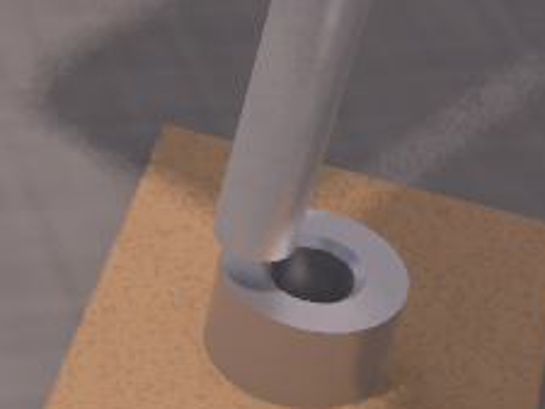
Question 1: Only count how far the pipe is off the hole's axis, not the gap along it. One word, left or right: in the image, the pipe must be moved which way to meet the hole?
right
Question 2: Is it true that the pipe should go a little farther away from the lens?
Yes
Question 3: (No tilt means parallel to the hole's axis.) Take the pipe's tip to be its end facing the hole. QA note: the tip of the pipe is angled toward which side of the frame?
Left
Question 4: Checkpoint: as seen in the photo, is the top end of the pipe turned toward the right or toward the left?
right
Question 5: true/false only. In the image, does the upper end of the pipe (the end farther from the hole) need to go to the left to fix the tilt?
true
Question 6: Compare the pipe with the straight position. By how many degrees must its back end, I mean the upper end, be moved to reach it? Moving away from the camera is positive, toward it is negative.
-2°
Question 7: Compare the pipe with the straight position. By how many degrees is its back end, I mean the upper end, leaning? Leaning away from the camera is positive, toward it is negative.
+2°
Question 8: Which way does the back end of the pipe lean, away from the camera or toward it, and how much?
Away from the camera, 2 degrees.
